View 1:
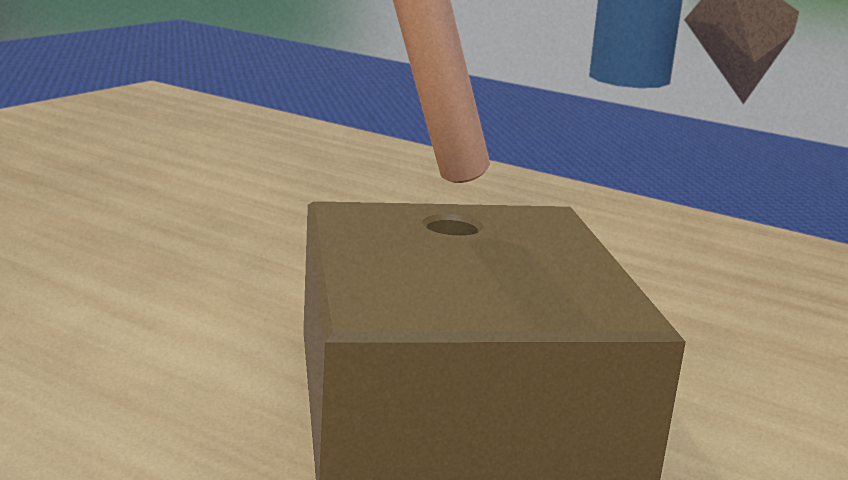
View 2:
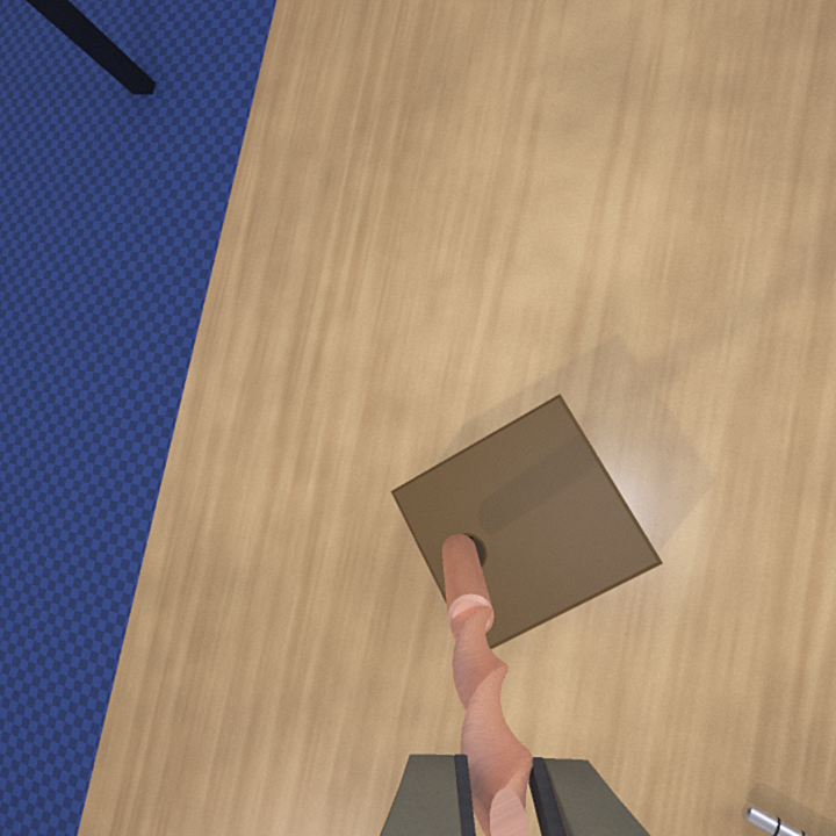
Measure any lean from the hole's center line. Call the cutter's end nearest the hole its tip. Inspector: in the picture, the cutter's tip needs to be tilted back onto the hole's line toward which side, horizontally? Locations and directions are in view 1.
Left
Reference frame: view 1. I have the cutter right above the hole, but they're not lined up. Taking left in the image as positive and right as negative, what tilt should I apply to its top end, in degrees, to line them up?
-17°
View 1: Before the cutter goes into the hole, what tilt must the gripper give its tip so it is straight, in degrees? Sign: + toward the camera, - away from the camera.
+12°
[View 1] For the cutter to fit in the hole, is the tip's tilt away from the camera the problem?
Yes
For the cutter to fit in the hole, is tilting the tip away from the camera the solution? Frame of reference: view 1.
No
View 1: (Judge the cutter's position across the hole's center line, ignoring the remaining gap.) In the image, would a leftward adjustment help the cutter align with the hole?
Yes
